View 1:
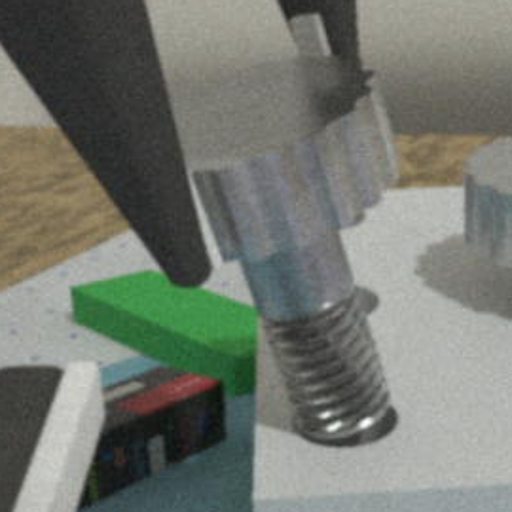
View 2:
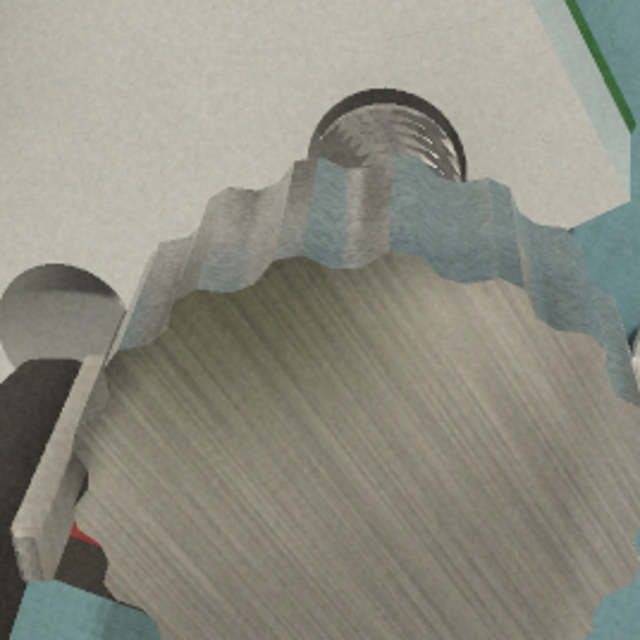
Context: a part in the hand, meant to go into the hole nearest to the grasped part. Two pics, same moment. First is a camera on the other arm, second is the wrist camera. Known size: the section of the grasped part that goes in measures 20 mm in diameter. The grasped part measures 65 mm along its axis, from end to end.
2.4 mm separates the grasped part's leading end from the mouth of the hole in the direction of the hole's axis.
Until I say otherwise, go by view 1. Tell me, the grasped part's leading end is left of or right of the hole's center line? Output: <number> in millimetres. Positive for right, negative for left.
0.0
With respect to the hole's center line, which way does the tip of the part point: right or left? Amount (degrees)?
Right, 14°
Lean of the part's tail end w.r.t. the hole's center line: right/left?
Left
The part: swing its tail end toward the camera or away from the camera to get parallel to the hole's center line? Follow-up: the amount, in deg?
Away, 4°
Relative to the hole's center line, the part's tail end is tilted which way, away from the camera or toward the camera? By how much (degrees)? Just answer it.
Toward, 4°
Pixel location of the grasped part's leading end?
[344, 410]
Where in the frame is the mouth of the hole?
[344, 419]
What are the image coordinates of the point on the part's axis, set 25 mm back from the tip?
[308, 304]
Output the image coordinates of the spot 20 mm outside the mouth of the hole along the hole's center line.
[341, 329]
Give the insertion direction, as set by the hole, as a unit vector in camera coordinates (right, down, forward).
[0.02, 0.91, 0.42]
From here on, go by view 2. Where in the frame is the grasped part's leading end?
[385, 172]
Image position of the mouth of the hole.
[386, 169]
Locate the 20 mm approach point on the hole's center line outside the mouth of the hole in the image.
[353, 211]
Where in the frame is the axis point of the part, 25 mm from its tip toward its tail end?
[380, 267]
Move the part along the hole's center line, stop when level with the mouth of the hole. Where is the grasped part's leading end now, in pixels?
[389, 168]
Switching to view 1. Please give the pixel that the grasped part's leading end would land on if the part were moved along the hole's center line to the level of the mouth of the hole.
[345, 420]
